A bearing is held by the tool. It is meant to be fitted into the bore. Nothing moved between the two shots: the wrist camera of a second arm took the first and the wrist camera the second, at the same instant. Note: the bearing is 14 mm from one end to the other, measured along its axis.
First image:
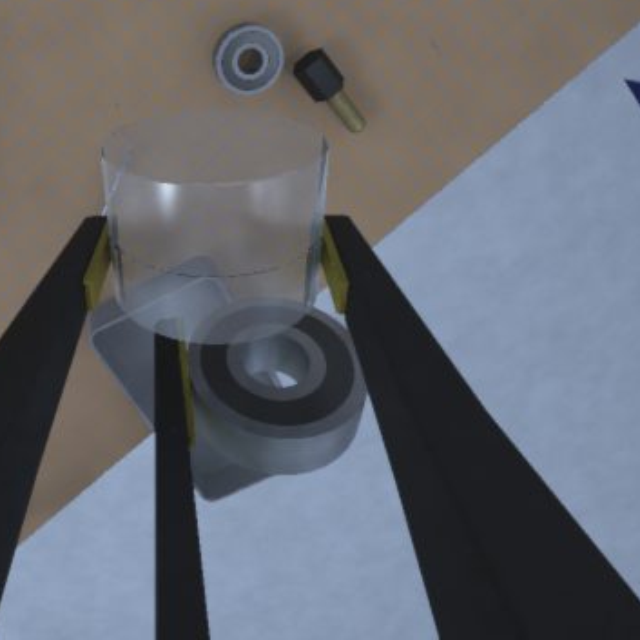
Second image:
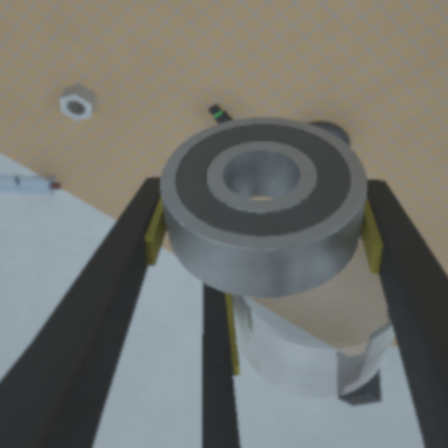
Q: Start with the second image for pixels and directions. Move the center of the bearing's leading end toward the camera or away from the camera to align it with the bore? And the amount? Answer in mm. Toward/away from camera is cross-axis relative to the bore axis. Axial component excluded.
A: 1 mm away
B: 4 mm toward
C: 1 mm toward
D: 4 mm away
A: D
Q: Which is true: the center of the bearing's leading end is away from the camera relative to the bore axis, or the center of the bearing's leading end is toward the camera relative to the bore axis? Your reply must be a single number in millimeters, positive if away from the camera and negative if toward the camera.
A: -4
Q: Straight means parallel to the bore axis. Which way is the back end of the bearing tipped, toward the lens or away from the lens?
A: Away from the lens
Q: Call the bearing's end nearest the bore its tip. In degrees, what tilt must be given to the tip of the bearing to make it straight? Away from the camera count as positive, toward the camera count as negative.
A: +10°
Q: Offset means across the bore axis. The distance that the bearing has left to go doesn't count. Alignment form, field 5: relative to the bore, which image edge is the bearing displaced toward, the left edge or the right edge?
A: Left edge
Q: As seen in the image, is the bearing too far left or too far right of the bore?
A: Too far left
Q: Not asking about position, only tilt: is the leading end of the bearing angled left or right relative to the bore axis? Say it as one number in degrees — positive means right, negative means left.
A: 1
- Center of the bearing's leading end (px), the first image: (275, 359)
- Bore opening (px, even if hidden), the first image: (214, 279)
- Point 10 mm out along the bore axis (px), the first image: (214, 316)
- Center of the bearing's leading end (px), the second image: (261, 221)
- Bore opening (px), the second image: (318, 262)
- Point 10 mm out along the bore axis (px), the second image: (321, 240)
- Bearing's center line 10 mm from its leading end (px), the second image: (261, 186)
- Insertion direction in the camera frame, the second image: [0.10, 0.65, 0.75]
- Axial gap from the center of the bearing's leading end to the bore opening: 21 mm
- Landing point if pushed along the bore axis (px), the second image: (261, 270)
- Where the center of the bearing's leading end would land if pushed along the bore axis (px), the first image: (278, 282)
